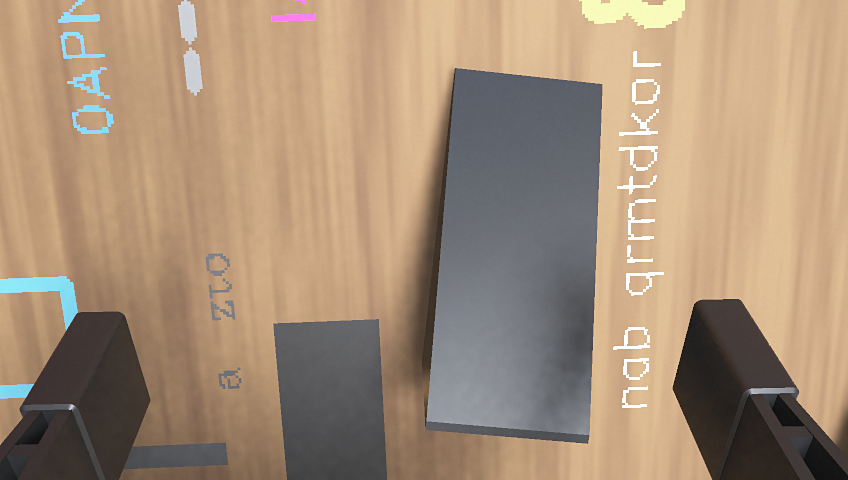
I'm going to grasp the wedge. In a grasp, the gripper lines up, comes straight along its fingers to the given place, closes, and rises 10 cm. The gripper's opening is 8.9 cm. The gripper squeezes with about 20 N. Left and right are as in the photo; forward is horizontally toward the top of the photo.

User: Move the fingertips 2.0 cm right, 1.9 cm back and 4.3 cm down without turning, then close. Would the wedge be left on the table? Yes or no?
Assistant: No

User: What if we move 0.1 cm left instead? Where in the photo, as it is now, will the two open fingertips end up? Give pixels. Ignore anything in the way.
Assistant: [131, 358] and [673, 346]

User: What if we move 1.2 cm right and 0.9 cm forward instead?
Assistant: [212, 303] and [762, 292]

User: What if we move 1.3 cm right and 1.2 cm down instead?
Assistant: [234, 331] and [726, 321]
